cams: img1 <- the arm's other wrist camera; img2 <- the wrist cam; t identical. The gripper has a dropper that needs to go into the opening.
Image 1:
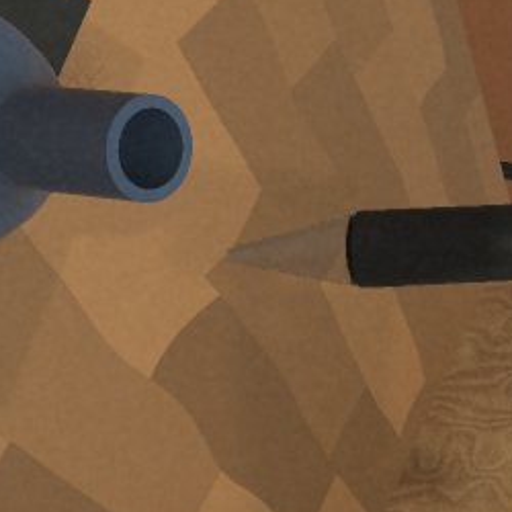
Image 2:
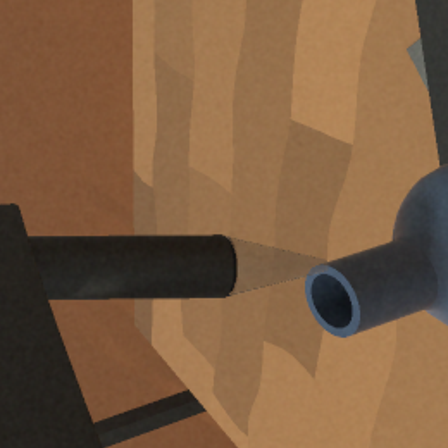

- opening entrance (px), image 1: [152, 148]
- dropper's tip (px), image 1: [229, 255]
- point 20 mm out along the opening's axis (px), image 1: [271, 160]
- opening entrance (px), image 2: [331, 301]
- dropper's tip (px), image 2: [325, 265]
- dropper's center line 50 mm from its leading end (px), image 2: [63, 267]
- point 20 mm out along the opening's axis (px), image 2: [250, 328]
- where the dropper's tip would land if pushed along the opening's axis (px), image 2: [364, 252]
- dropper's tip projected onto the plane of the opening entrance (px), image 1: [179, 249]
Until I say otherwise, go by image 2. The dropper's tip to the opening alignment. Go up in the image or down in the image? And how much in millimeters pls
down, 7 mm
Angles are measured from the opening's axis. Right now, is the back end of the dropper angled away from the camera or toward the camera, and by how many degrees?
Away from the camera, 8.2 degrees
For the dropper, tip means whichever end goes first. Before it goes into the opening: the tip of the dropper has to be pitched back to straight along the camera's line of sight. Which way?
Away from the lens
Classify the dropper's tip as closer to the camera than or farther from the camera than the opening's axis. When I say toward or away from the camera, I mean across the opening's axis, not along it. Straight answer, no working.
closer
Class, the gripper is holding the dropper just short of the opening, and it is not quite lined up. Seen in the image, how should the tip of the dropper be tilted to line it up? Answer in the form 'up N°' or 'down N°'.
up 17.1°
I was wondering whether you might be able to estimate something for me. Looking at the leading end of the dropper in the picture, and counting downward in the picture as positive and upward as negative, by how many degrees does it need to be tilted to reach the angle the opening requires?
-17.1°
